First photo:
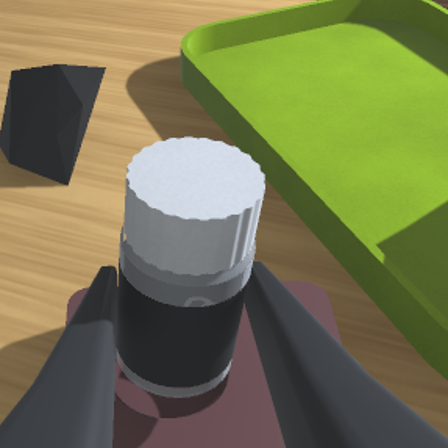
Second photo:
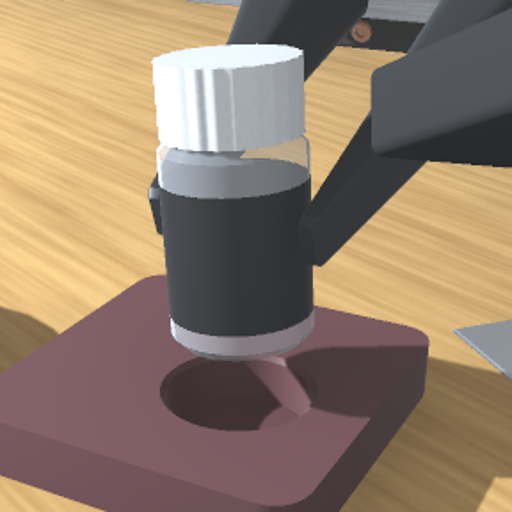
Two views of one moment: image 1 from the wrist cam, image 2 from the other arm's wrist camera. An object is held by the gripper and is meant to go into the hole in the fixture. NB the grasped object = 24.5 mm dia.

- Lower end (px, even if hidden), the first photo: (172, 356)
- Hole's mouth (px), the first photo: (166, 369)
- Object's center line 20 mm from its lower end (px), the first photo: (180, 290)
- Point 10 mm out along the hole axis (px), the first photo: (167, 339)
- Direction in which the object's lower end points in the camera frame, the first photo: [-0.01, 0.70, 0.71]
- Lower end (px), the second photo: (243, 336)
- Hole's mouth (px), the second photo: (238, 388)
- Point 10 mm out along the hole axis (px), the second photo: (238, 337)
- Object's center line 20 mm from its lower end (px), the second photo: (237, 225)
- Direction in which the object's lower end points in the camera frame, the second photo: [0.06, 0.91, 0.42]
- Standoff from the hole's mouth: 8.4 mm
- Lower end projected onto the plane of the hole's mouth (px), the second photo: (243, 378)
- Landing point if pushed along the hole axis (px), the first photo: (172, 382)
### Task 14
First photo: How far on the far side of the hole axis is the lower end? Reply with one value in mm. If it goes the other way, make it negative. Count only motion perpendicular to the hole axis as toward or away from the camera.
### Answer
-3.6
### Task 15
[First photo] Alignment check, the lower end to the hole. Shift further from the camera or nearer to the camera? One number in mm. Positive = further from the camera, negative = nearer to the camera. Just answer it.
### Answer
3.6
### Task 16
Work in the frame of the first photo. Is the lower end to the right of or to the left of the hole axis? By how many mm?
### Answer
Right, 1.2 mm
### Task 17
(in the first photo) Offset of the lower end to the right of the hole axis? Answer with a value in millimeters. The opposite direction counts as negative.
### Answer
1.2
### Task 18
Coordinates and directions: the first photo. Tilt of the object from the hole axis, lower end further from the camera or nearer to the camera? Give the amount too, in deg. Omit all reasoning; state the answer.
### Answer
Further, 2°
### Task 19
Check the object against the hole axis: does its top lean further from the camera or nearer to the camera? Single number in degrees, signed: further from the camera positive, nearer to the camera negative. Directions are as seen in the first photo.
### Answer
-2
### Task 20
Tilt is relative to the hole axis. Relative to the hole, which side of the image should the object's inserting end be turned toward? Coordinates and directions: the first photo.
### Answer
Right
